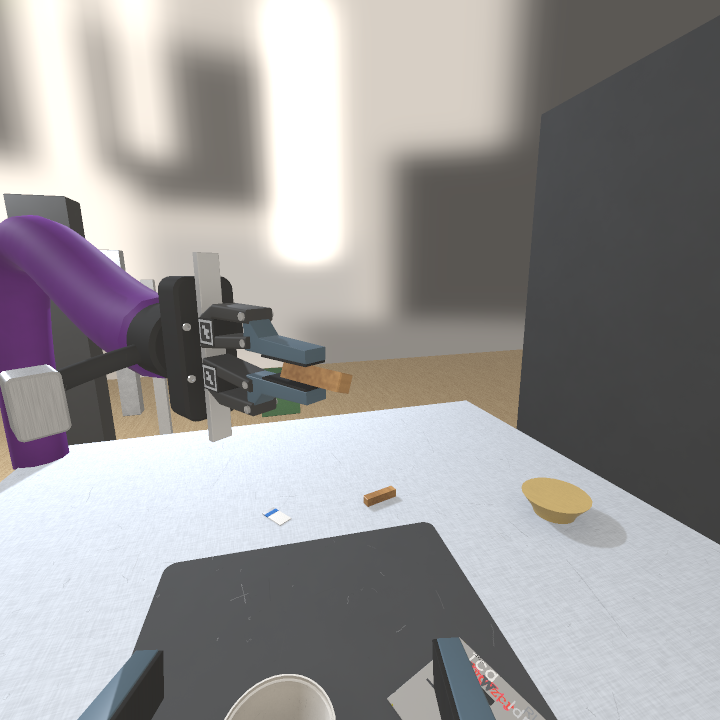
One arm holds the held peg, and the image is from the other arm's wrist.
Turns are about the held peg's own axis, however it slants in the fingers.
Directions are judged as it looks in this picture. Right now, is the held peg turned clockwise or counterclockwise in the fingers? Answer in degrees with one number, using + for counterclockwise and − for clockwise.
-19.9

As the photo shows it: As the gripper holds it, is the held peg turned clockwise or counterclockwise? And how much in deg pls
Clockwise, 19.9°
